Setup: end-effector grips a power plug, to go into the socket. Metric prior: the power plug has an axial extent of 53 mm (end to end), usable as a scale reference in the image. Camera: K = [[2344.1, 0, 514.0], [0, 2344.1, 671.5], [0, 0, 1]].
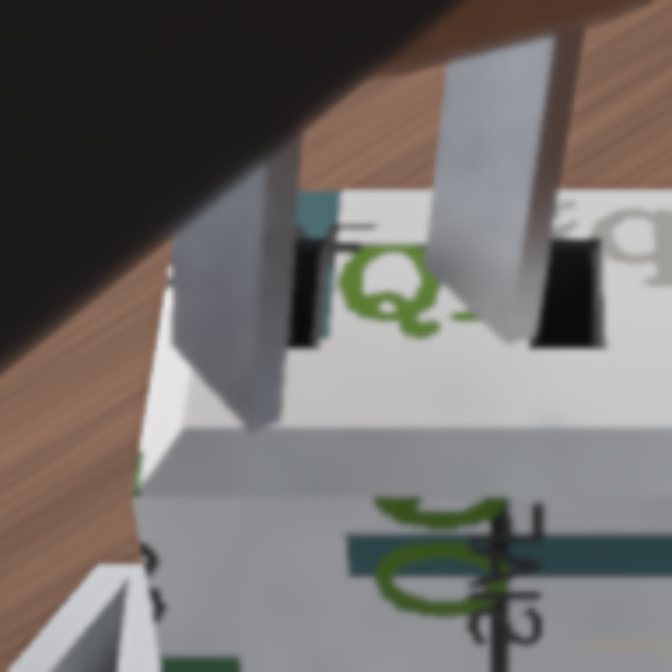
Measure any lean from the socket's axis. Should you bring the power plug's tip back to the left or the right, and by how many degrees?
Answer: The right, 7°
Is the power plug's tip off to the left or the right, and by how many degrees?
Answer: The left, 7°
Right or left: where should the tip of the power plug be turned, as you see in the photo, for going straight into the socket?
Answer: right
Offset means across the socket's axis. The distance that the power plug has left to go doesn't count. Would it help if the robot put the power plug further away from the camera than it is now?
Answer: Yes
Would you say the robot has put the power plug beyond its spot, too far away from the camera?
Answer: No
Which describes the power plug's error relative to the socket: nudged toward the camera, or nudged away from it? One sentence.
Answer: It's nudged toward the camera.
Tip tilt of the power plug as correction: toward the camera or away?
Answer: As correction, the tip should be tilted 2° away from the camera.
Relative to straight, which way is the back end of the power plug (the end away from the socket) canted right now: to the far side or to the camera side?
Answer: Far side
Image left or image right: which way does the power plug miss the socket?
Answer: Image left
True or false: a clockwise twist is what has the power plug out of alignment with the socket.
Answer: False
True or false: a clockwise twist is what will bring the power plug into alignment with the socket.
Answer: True
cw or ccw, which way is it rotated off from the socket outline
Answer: ccw
